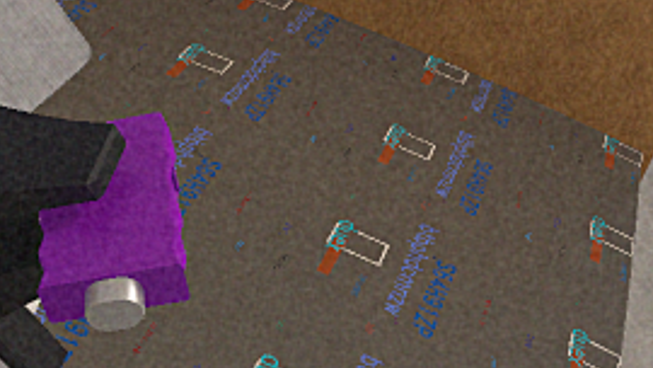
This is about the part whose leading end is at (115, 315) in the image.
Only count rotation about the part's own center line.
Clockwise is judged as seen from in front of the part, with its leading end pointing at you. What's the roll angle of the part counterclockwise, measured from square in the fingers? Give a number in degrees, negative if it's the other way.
-17
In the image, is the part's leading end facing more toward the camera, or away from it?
toward
